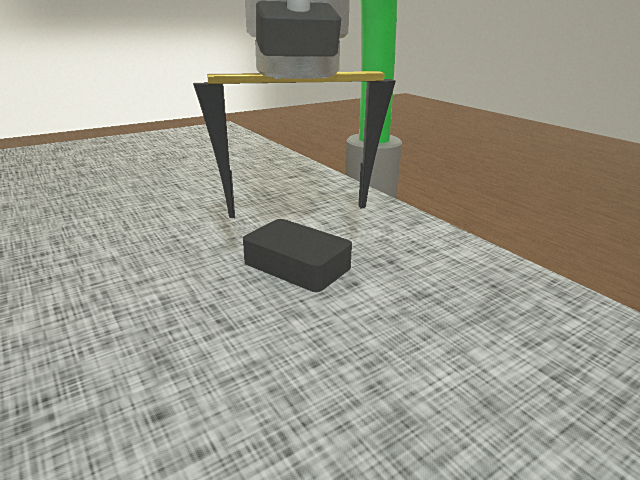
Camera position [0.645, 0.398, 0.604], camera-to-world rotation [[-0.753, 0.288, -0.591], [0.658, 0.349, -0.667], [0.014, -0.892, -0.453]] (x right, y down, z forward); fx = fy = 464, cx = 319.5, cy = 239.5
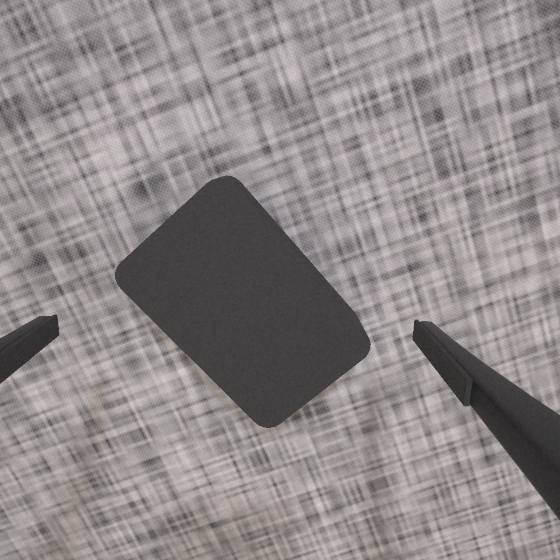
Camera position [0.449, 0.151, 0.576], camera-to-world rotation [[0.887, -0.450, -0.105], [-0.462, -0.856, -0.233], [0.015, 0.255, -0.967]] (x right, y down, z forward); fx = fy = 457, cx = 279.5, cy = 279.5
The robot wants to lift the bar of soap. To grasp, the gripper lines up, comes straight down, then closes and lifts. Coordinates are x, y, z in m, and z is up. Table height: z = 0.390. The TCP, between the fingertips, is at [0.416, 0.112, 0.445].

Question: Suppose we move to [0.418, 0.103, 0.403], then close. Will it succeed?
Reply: Yes
